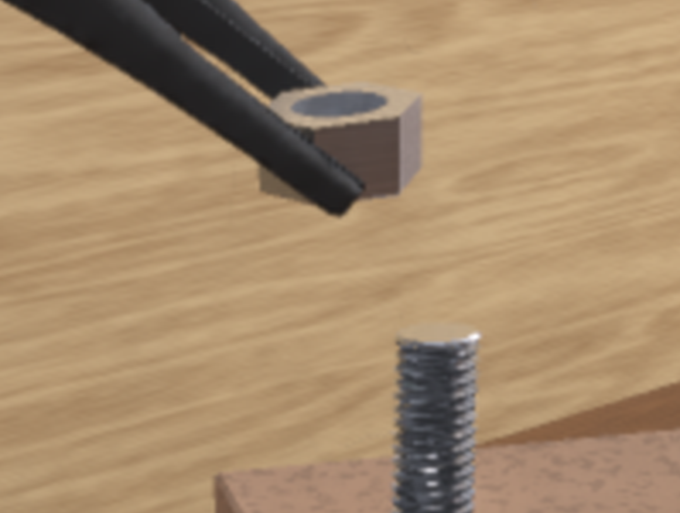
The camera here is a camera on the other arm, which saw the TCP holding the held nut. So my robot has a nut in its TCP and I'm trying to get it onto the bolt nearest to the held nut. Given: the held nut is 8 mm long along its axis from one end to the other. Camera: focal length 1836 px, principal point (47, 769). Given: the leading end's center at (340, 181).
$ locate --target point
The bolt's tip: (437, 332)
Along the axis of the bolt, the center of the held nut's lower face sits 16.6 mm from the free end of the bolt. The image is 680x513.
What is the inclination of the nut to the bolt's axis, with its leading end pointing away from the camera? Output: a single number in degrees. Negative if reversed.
+7.2
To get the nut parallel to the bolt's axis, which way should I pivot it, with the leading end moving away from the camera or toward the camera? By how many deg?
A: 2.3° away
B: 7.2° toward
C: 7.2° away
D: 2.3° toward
B
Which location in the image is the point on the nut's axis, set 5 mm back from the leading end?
(339, 136)
